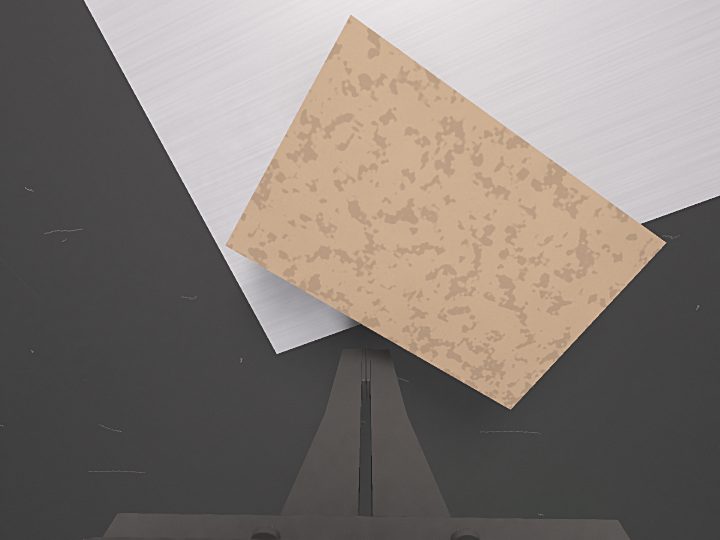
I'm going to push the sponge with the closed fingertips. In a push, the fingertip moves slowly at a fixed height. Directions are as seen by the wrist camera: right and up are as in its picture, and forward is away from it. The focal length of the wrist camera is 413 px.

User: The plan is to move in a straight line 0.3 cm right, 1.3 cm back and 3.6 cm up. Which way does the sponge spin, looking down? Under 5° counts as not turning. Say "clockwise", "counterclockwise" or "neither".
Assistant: clockwise

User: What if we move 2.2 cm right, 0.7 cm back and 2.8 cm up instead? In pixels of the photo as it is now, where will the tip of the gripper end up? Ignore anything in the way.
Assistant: (430, 276)

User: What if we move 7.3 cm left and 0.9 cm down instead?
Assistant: (157, 383)

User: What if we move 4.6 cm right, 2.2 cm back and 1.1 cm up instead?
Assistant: (520, 334)

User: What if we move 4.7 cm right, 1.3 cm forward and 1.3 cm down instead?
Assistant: (488, 382)
